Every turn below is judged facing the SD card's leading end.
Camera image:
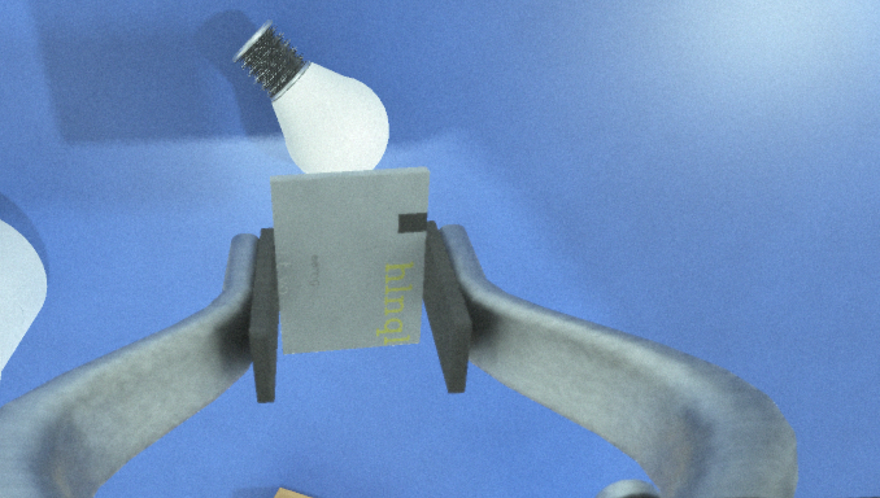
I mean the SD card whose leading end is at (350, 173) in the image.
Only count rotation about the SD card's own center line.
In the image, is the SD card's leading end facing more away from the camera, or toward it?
Toward

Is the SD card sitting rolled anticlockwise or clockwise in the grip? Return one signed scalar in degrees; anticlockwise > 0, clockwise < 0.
4
